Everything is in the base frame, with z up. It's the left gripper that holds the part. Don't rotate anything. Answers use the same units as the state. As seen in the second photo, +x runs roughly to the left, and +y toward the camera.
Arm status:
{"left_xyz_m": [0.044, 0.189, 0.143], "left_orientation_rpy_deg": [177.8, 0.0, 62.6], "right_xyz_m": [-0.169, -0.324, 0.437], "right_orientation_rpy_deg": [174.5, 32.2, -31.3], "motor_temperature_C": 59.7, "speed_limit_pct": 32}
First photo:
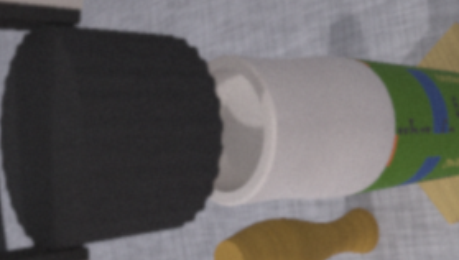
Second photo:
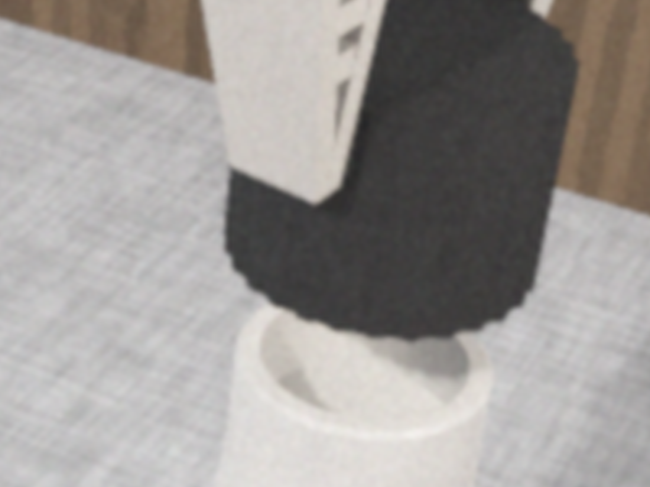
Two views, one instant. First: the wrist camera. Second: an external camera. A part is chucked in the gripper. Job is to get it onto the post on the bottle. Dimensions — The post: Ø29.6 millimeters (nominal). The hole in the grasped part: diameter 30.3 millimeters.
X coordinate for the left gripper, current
0.044 m

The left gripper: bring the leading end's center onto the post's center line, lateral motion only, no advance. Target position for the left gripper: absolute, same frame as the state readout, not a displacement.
[0.044, 0.189, 0.143]
